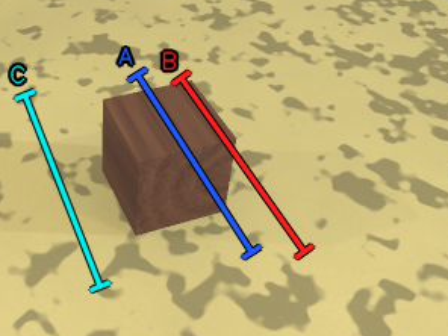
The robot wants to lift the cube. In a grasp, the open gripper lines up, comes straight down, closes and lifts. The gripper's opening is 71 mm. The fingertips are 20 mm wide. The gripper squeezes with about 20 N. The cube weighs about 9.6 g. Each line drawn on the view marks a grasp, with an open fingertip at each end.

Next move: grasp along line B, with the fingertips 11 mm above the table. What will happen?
It's held firmly, and lifts cleanly.
